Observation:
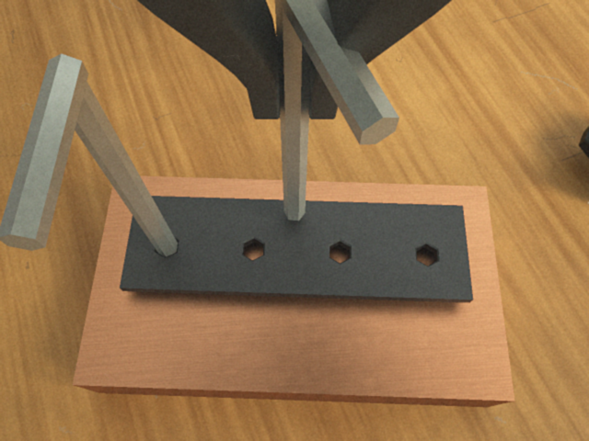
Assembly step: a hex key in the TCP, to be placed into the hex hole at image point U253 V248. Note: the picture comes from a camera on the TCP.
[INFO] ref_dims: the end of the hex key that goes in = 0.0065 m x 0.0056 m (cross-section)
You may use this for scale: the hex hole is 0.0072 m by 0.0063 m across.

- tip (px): x=294, y=212
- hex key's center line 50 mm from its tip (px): x=294, y=116
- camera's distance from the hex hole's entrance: 15.8 cm
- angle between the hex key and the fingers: 17 deg
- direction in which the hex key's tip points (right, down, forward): [0.00, 0.41, 0.91]
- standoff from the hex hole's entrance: 2.8 mm
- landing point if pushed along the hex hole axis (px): x=294, y=216
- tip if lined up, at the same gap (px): x=252, y=245
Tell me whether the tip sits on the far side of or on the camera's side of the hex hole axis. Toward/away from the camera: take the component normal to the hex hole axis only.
far side
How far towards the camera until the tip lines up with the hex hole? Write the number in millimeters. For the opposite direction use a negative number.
9.5
